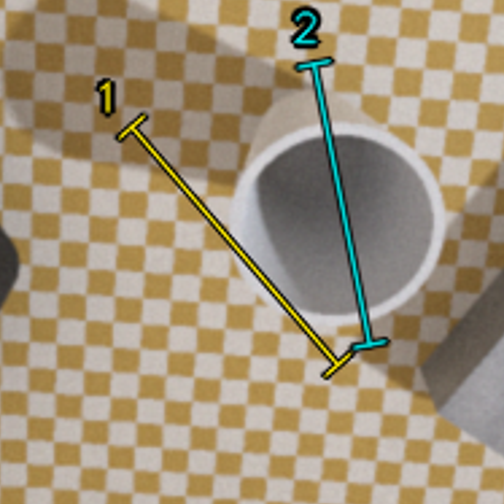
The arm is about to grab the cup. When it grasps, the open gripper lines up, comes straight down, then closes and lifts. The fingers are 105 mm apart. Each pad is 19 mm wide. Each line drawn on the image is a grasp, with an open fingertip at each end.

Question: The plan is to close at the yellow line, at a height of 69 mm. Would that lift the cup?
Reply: No.
